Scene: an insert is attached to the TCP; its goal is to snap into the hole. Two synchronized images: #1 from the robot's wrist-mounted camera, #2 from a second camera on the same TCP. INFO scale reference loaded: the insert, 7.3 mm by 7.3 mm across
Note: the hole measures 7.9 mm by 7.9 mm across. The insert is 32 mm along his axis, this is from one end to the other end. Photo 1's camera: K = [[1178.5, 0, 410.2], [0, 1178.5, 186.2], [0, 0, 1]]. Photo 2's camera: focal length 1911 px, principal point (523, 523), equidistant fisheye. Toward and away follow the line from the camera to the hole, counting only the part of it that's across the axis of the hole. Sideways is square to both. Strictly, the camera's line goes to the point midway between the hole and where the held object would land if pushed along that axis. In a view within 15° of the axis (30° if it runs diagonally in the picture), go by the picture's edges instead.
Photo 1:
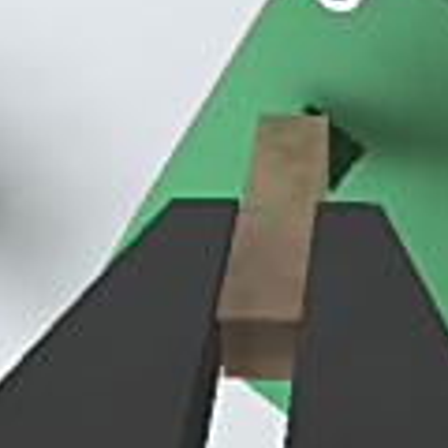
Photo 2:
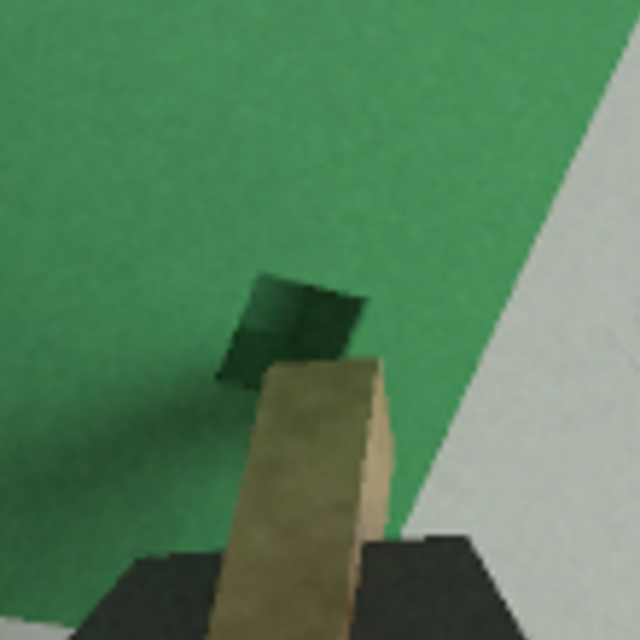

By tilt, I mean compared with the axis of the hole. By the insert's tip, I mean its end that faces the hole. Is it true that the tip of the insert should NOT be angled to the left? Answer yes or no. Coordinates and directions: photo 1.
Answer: yes

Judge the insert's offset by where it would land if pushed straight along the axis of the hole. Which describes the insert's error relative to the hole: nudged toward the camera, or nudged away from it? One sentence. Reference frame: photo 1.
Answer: It's nudged toward the camera.

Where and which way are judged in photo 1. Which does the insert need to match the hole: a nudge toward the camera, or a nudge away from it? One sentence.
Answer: It needs a nudge away from the camera.

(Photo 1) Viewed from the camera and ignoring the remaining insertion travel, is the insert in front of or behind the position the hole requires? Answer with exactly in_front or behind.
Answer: in_front

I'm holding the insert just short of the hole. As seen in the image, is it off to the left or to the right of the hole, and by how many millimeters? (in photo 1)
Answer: To the left, 2.7 mm

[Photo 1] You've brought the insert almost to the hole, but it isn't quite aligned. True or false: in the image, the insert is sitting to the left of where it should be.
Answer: True

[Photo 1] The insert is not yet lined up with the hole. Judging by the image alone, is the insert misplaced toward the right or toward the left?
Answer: Toward the left

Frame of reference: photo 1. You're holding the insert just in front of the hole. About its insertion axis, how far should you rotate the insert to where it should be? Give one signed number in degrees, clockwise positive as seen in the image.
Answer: +30.7°
